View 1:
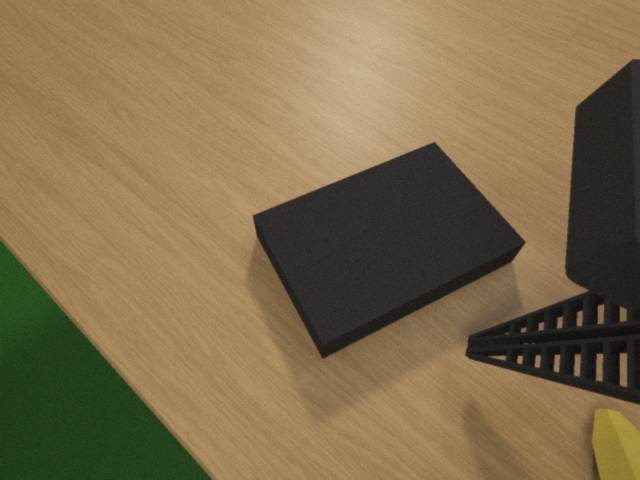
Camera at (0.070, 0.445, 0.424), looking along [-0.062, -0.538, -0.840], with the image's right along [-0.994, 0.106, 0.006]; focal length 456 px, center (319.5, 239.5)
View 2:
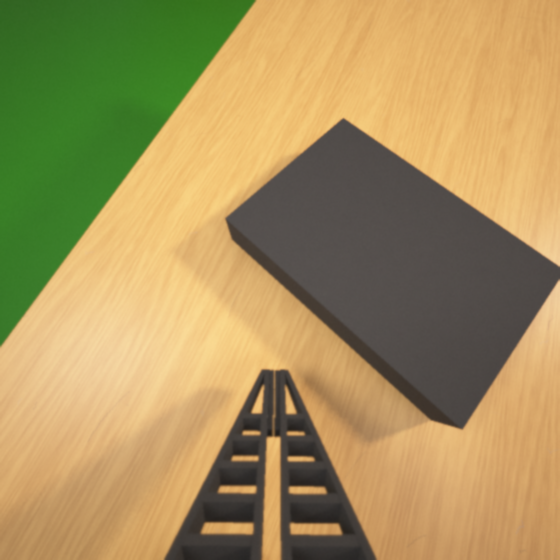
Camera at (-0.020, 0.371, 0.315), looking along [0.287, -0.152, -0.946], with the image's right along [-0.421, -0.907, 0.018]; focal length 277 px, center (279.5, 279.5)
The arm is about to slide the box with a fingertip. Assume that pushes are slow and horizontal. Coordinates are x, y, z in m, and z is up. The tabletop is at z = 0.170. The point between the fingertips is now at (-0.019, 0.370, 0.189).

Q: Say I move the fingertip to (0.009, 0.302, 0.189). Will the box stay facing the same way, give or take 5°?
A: Yes

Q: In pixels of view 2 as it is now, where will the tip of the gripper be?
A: (377, 259)

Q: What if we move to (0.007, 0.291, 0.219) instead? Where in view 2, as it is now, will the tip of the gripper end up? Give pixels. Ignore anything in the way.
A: (428, 222)
